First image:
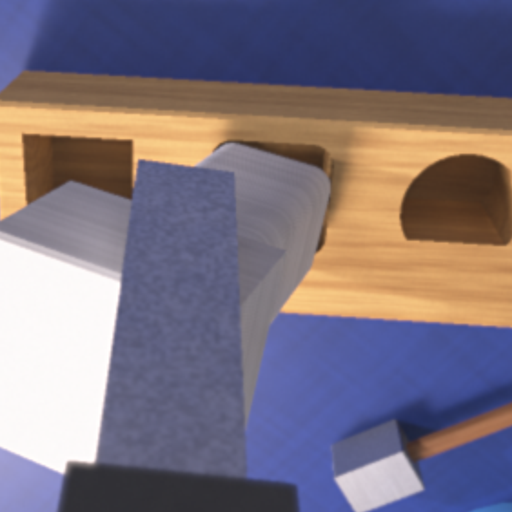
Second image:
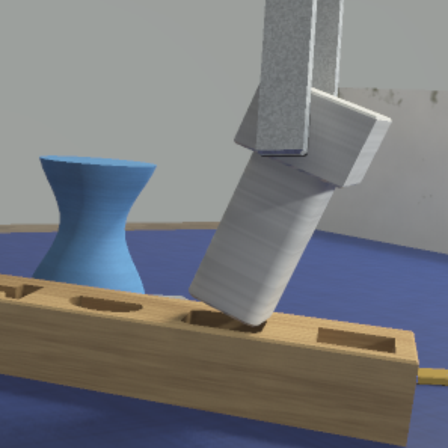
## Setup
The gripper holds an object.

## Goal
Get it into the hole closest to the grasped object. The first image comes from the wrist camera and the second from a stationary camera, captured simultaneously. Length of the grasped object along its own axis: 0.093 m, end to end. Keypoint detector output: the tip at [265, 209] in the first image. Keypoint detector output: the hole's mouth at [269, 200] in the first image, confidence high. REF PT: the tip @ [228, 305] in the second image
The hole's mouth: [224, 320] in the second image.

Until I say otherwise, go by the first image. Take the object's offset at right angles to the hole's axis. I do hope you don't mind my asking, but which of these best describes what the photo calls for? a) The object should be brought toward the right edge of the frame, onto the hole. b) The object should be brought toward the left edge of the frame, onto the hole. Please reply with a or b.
a
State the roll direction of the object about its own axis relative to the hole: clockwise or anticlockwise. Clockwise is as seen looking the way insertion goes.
Clockwise
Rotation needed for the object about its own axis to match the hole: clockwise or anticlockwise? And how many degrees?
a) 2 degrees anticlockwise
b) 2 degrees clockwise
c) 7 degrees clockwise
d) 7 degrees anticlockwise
d
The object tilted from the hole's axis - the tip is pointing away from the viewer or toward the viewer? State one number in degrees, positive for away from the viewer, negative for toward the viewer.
3
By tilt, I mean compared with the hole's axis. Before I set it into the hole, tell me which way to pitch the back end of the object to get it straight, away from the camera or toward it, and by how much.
Away from the camera by 3°
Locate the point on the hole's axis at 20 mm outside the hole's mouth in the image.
[268, 230]
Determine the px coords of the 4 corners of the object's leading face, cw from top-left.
[223, 142], [330, 174], [305, 275], [205, 242]
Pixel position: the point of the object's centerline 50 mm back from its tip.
[189, 284]
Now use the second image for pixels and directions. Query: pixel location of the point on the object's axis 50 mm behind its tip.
[281, 196]
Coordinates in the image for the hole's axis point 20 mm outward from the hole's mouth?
[230, 274]
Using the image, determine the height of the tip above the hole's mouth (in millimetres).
6.7 mm
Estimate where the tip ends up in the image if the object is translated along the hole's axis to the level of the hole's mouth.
[226, 321]
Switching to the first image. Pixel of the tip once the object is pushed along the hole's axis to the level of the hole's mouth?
[265, 200]
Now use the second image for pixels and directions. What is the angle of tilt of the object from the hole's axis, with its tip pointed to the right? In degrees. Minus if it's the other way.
-18
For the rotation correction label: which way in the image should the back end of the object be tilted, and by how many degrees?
Left, 18°
